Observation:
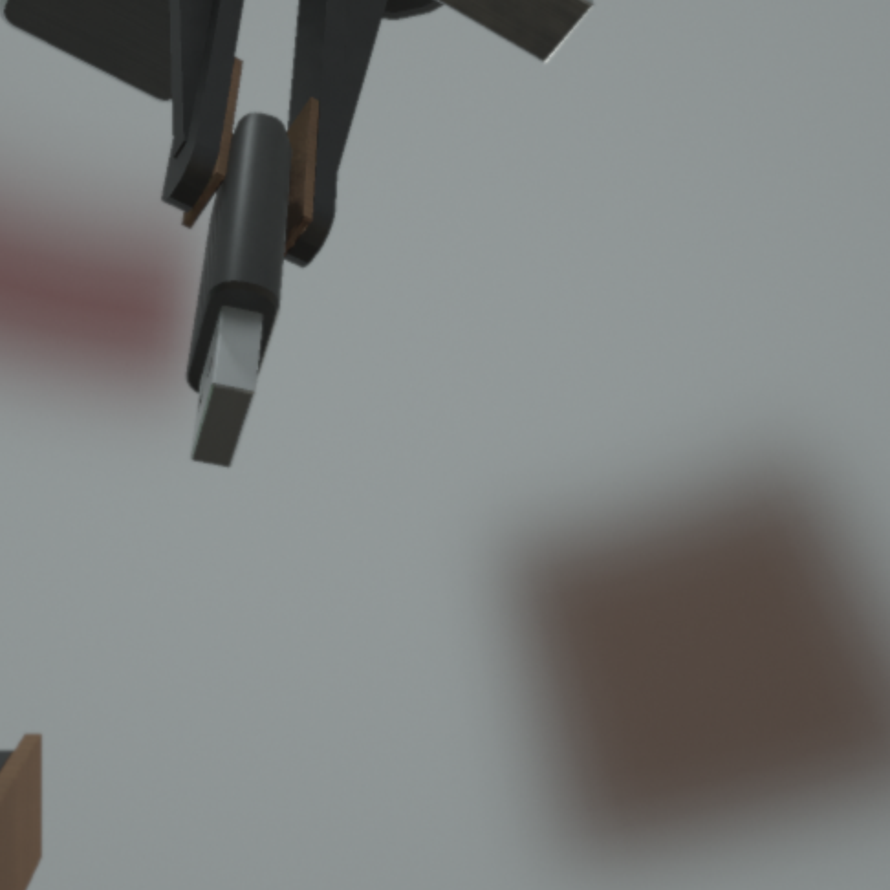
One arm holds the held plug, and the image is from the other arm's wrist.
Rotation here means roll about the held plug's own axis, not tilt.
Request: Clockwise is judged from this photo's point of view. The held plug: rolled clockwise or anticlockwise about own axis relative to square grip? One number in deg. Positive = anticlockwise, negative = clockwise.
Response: 16

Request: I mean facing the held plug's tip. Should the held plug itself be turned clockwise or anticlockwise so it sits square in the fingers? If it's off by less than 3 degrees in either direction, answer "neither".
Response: Clockwise

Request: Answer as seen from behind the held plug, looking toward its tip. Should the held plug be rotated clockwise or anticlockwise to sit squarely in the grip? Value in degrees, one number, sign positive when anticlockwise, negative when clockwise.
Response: 16
